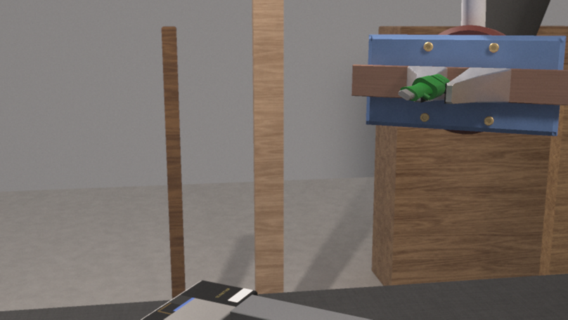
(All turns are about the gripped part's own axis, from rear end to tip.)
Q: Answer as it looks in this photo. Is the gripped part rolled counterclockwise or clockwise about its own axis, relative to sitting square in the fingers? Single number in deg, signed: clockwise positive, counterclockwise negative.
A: +30

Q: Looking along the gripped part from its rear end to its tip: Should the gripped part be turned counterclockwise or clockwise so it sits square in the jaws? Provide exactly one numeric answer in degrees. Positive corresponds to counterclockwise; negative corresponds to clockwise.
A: -30

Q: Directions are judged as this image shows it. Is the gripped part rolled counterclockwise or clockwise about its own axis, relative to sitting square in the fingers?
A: clockwise
